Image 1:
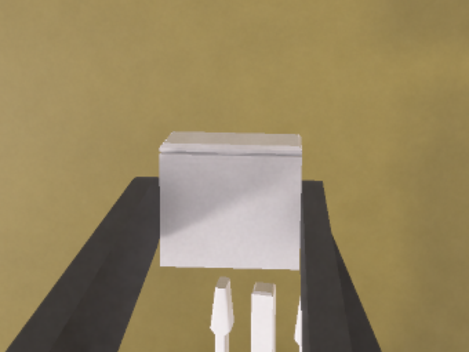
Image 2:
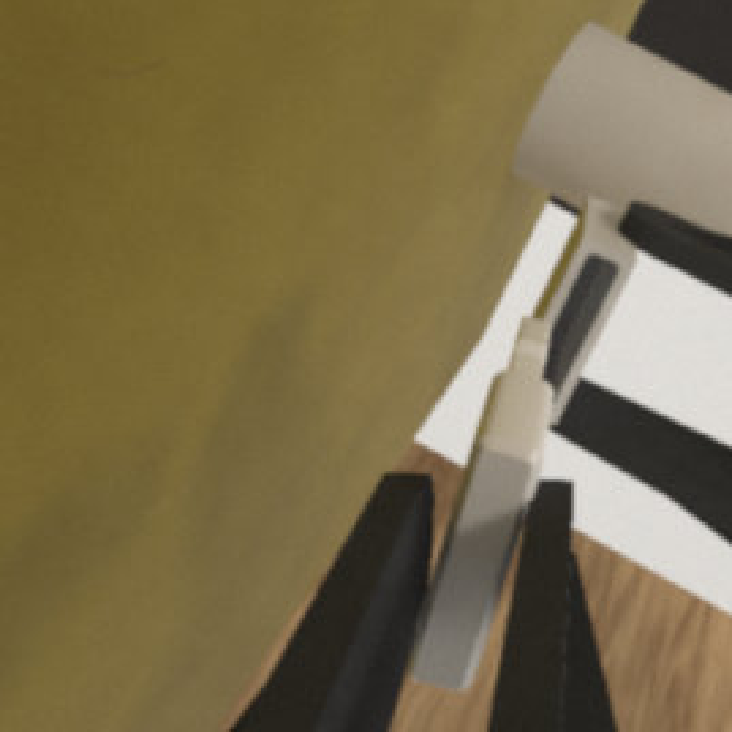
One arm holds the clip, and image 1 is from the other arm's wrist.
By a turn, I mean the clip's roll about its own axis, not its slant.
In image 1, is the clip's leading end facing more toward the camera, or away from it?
Toward
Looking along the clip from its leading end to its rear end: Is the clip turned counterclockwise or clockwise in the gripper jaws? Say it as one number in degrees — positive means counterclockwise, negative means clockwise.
15
